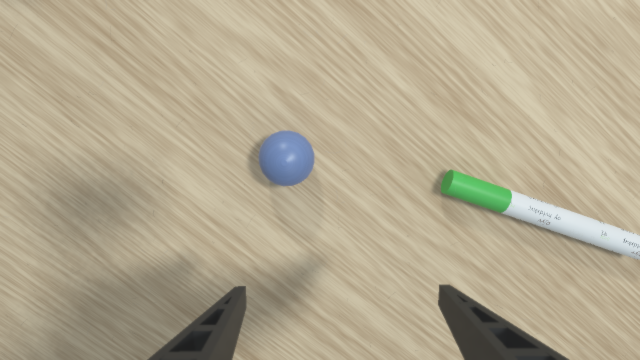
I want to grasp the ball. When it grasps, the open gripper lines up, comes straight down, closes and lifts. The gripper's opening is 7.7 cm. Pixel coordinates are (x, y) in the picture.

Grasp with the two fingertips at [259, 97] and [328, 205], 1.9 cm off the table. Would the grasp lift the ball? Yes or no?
Yes
